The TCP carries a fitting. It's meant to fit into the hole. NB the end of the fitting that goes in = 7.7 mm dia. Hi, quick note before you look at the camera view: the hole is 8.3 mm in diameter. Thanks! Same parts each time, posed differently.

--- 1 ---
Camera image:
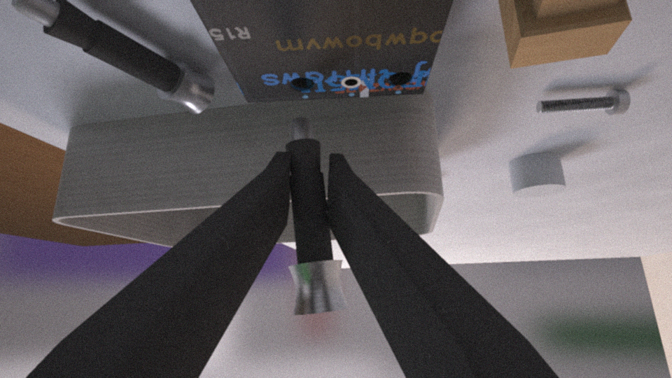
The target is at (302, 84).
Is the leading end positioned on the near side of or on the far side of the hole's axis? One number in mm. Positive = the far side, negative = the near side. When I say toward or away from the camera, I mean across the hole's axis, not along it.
2
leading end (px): (300, 121)
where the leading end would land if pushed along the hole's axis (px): (300, 87)

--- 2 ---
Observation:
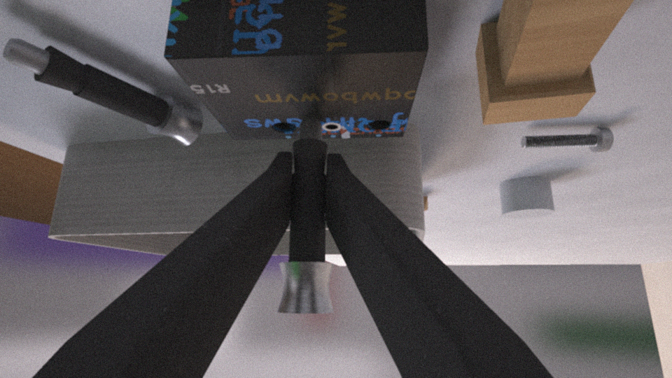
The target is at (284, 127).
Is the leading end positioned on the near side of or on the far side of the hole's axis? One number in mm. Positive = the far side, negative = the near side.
-7
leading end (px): (310, 121)
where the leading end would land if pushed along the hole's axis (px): (310, 121)

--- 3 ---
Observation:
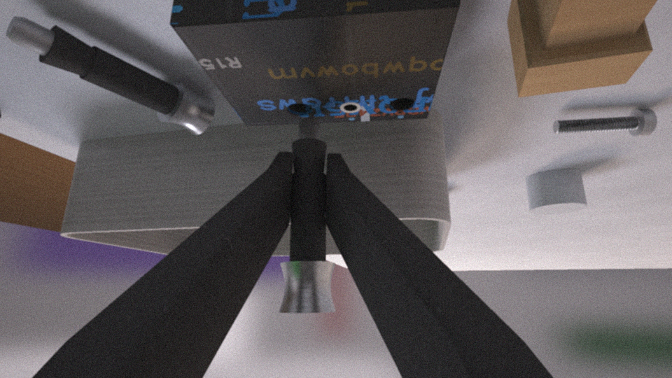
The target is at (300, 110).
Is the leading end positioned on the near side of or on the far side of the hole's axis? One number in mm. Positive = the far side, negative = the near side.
4
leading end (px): (309, 121)
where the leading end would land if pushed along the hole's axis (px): (309, 115)

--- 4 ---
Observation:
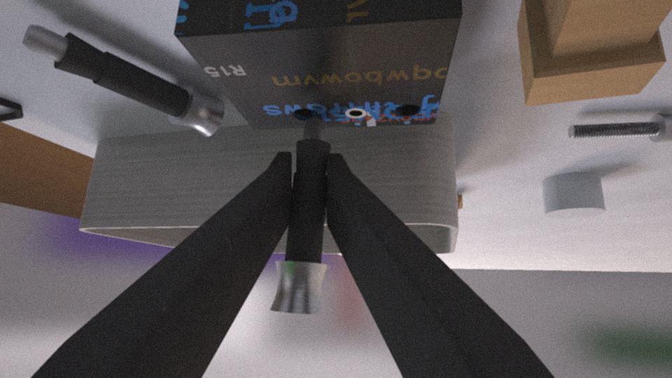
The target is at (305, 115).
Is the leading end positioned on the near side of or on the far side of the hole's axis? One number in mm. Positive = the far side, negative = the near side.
2
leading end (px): (315, 121)
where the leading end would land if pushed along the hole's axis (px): (316, 118)

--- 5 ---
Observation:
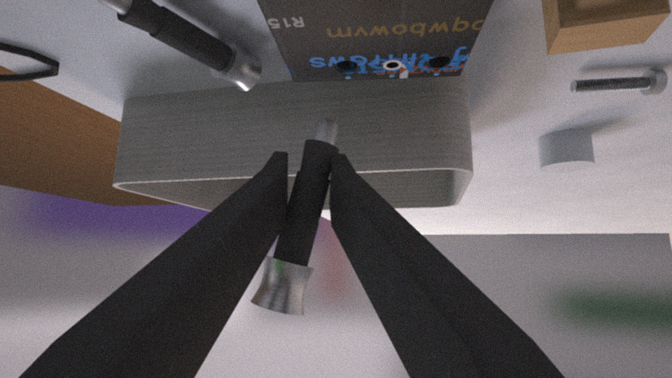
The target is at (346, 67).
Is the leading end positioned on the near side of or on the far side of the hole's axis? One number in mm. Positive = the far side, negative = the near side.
-7
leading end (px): (328, 122)
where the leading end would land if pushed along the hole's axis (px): (329, 55)

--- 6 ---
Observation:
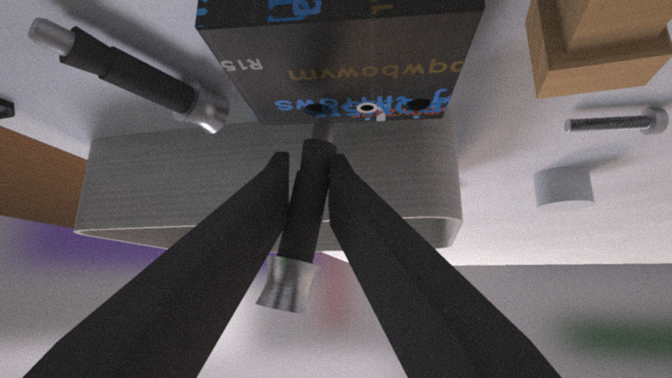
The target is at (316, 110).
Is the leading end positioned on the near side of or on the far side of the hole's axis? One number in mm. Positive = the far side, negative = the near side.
3
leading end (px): (325, 123)
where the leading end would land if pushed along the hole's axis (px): (325, 114)

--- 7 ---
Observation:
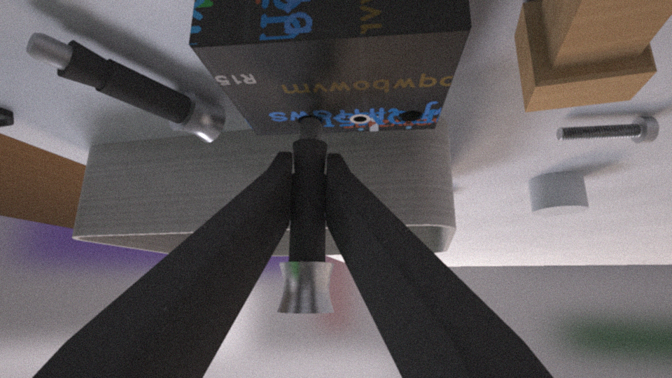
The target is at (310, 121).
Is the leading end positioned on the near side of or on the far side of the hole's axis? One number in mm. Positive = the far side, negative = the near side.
0
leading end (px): (310, 121)
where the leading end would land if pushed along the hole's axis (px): (310, 121)

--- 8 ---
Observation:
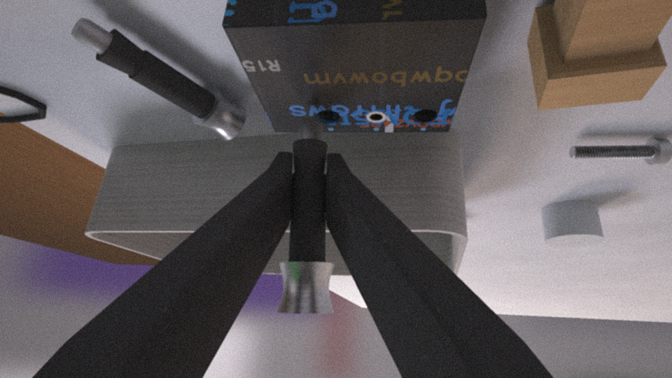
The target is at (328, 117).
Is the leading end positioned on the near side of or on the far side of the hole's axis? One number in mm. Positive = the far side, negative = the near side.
-3
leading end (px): (310, 121)
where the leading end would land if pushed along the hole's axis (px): (311, 110)
